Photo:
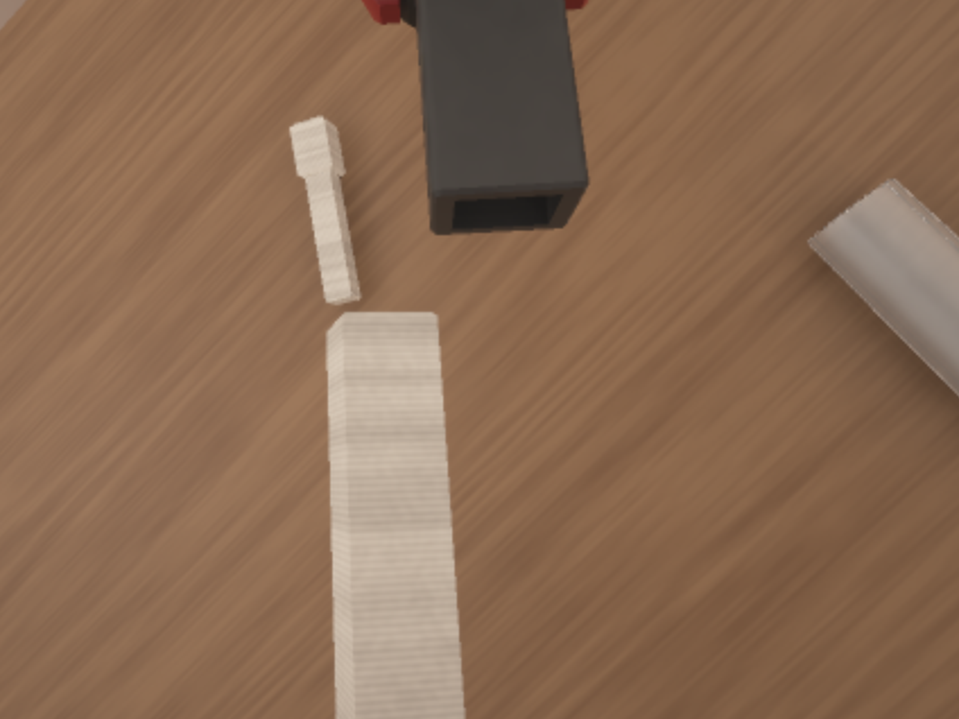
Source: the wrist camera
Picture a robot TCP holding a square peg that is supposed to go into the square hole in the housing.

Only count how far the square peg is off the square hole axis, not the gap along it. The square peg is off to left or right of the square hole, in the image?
Left
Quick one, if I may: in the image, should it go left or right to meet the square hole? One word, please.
right
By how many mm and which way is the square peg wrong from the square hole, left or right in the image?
10.7 mm left
